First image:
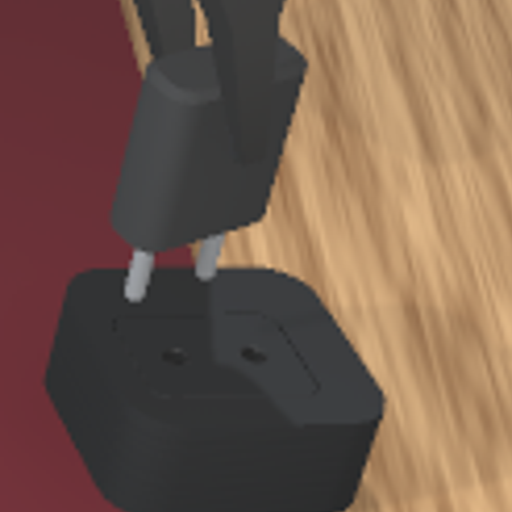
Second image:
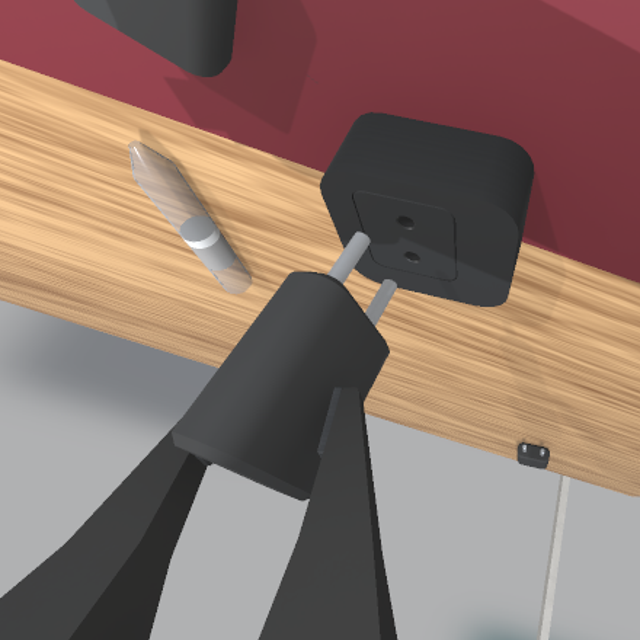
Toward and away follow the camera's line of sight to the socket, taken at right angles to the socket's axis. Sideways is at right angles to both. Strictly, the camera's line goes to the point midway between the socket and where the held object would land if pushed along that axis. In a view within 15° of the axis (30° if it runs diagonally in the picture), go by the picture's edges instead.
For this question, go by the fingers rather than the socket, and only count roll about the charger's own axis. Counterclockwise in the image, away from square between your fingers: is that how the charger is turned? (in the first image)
Yes

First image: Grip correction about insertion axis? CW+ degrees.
+13°

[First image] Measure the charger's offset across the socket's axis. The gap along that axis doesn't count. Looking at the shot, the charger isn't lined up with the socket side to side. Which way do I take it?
Right

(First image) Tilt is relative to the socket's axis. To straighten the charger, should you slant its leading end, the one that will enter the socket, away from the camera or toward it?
toward

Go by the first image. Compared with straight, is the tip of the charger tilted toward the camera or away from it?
The tip is tilted 7° away from the camera.

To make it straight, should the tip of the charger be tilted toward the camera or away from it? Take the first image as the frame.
The tip should be tilted 7° toward the camera.

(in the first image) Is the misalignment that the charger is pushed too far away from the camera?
No

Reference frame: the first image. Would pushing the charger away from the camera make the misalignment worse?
No

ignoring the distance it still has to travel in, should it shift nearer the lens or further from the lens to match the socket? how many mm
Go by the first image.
further from the lens, 8.2 mm

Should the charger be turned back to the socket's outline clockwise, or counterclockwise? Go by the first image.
clockwise
